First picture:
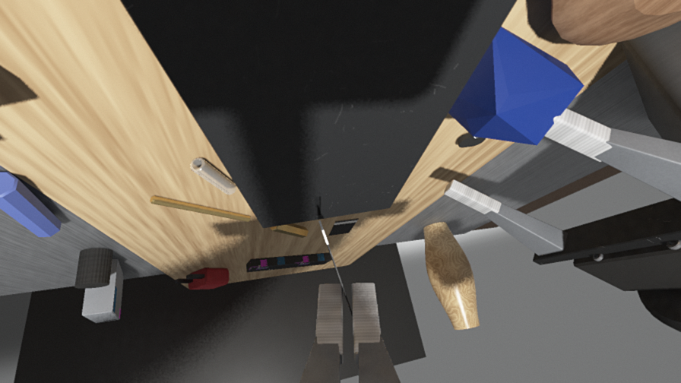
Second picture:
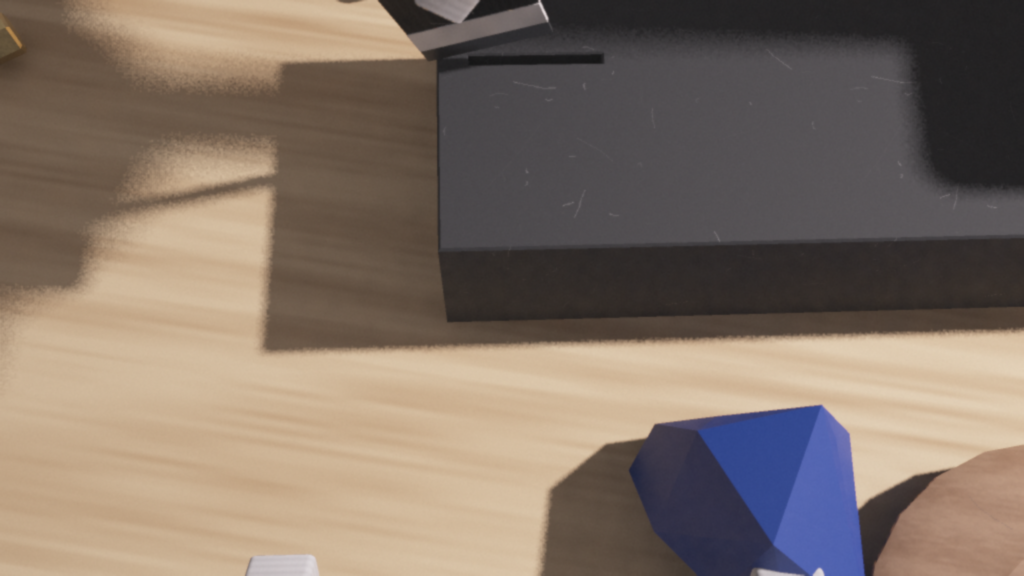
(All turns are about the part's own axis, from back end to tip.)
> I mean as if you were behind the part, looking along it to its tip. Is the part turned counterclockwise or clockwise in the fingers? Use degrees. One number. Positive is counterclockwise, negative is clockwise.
-5.8
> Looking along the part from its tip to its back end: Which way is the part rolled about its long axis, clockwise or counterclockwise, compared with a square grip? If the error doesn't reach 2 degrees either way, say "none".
Counterclockwise
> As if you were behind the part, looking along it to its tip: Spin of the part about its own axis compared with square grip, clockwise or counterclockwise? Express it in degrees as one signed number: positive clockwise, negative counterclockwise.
5.8
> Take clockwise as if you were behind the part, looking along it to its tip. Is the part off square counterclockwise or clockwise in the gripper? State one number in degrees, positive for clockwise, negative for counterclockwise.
5.8
